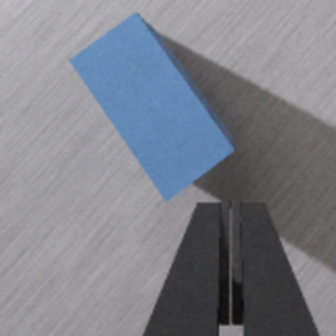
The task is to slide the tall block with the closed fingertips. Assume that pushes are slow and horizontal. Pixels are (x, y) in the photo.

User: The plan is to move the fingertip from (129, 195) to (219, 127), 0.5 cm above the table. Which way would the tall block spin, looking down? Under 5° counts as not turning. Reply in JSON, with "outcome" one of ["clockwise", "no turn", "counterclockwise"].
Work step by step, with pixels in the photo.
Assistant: In the photo, it goes mostly right.
The center of mass is at (161, 103). Projected to the push's height, it's at (168, 103).
The push's line passes below the center of mass.
Pushing right, below the center of mass, turns it counterclockwise.
Answer: {"outcome": "counterclockwise"}
